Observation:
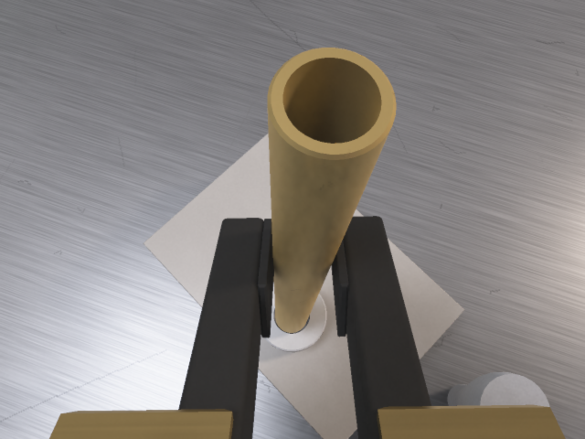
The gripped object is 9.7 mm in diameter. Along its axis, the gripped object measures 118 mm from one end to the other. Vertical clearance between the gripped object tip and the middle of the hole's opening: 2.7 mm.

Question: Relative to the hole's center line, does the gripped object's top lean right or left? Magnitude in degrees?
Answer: 3° right
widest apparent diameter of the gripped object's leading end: 32 px
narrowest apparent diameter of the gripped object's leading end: 32 px
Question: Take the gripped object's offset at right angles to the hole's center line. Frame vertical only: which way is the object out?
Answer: Toward the bottom
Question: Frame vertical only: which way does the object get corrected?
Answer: Toward the top
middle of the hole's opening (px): (291, 314)
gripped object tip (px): (291, 316)
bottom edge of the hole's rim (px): (291, 333)
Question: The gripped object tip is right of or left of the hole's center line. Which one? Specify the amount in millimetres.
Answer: 0.1 mm left
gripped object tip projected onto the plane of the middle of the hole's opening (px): (291, 317)
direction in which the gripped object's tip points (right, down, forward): [-0.04, 0.32, 0.95]
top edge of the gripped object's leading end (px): (291, 300)
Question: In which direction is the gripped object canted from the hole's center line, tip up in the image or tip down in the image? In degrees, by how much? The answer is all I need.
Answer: 2° down
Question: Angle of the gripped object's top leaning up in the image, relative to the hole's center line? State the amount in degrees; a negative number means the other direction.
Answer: 2
